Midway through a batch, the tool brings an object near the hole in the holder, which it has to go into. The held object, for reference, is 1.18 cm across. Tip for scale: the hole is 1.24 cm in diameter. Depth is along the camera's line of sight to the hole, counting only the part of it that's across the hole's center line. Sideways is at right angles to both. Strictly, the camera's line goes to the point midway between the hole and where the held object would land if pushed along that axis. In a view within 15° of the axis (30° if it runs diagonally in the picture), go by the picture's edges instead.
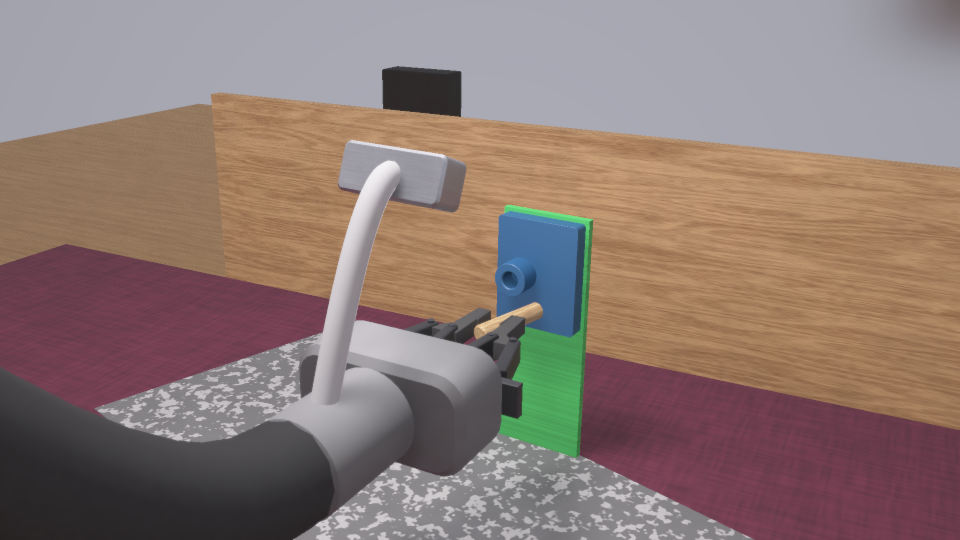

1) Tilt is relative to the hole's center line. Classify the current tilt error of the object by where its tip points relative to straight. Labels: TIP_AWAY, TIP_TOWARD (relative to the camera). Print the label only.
TIP_TOWARD
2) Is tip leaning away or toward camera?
toward
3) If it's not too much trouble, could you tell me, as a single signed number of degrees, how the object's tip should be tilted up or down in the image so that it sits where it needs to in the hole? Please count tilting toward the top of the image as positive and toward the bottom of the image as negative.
+7°
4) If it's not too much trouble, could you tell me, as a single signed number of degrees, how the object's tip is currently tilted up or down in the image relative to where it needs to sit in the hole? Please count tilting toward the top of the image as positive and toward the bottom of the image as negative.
-7°
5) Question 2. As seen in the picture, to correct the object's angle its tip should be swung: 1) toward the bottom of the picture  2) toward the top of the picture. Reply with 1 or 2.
2
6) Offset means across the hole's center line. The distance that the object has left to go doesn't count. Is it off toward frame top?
No
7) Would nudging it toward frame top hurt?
No
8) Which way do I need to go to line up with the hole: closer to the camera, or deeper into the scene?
Deeper into the scene.
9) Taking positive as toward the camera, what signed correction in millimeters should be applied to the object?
-15 mm
